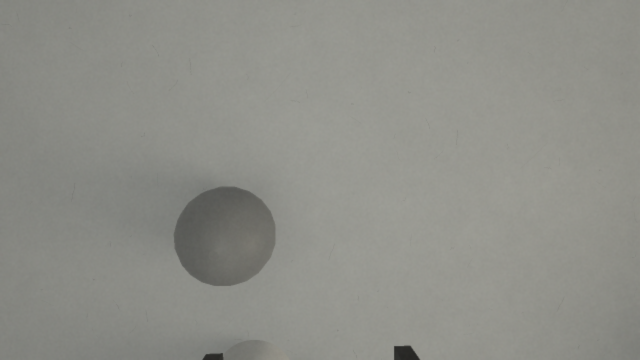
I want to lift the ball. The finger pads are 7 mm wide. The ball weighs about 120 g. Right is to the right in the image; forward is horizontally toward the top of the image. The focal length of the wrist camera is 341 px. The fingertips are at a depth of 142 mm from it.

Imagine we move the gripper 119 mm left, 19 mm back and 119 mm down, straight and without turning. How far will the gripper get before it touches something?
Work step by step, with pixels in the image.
Path of the gripper's tip: (309, 355) to (151, 269)
Height above the table: 153 mm to 33 mm
After 125 mm, a finger hits the ball at (230, 278).
Answer: About 125 mm
